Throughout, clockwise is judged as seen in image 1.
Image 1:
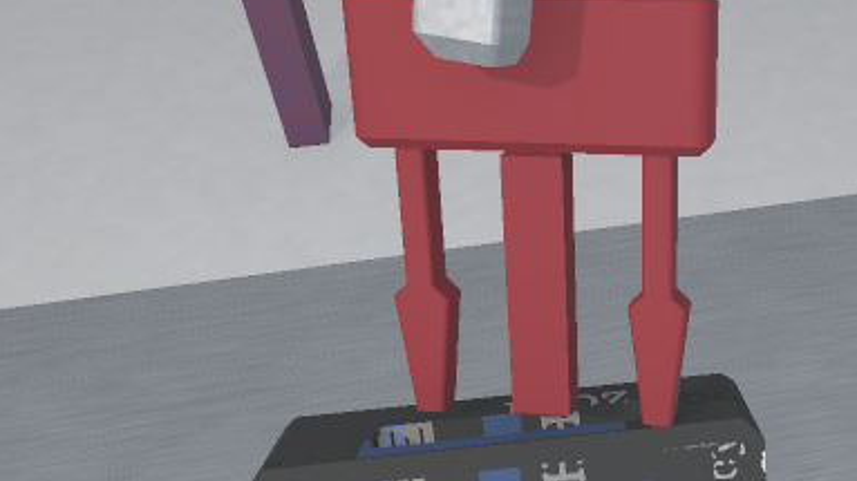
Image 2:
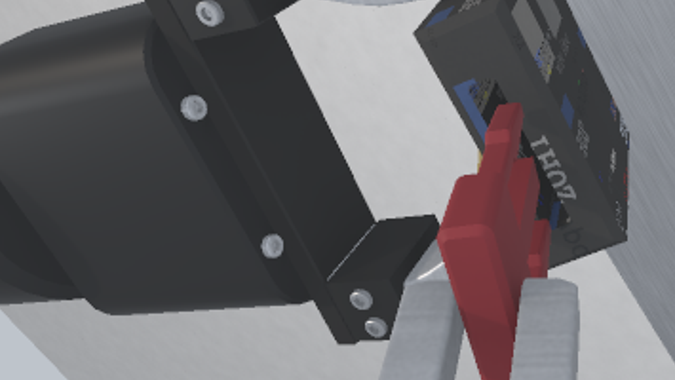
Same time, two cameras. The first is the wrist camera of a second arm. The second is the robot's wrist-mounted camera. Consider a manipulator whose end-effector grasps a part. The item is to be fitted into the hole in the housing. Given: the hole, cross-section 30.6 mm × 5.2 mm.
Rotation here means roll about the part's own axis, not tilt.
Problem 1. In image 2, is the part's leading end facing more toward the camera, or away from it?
away
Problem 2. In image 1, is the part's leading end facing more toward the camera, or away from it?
away
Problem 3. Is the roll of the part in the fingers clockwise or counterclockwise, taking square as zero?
counterclockwise
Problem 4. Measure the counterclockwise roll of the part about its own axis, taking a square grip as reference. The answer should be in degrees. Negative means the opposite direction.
7
